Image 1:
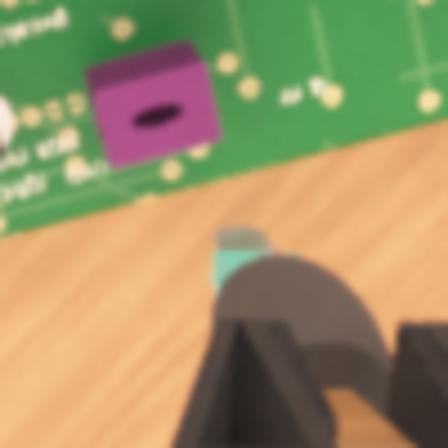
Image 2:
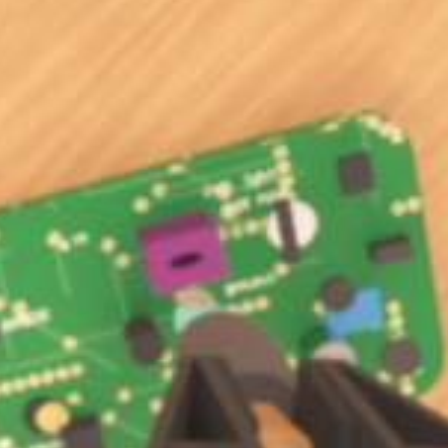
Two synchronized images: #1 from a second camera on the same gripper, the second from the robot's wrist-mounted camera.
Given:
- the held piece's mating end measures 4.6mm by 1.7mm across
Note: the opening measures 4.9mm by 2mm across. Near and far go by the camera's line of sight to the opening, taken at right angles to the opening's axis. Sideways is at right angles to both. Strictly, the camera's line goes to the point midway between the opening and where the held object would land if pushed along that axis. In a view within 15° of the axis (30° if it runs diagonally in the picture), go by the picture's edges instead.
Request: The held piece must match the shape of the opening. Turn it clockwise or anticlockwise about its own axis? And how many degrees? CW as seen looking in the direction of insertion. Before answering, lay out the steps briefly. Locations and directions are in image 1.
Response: Across its tip, its midline runs from [212, 234] to [265, 235]
Matched to the opening, that would run from [212, 242] to [264, 228]
So it's rolled about 17° clockwise
Final answer: 17° anticlockwise

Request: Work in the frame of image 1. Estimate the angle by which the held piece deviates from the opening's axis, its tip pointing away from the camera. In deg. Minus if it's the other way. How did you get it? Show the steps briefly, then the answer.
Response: Tip at [238, 235]
30 mm back along its center line: [301, 355]
If it were straight, that would be at [303, 358]
The difference has a component of 4.3 px nearer to the camera
At about 12.69 px/mm, that's 4.3 / 12.69 = 0.3 mm
Its tail end leans asin(0.3 / 30) = 1° that way, so its tip points further from the camera
Final answer: 1

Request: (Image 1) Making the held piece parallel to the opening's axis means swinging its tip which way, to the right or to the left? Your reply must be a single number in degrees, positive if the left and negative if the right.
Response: 0

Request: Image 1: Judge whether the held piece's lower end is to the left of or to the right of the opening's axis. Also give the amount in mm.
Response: 1.6 mm right

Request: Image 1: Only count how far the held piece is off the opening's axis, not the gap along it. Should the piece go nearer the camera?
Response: Yes

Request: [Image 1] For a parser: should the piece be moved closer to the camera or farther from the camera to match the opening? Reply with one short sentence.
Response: It should be moved closer to the camera.

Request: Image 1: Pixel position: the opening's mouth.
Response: [158, 116]

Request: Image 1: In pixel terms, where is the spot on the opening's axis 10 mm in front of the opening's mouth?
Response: [171, 144]

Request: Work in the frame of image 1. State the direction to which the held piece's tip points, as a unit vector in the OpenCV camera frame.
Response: [0.03, -0.37, 0.93]

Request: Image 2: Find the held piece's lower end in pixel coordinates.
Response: [192, 294]

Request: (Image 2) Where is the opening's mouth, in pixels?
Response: [186, 261]

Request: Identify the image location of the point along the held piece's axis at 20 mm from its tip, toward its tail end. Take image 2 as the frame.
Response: [219, 347]

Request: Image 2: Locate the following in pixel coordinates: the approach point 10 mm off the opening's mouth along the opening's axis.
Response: [197, 280]

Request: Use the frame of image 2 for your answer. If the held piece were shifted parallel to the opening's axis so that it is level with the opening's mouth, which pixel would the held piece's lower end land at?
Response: [162, 239]

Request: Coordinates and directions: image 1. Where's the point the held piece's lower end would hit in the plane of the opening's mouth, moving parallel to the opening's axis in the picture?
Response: [194, 149]

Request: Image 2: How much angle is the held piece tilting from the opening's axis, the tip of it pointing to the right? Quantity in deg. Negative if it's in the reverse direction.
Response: 0
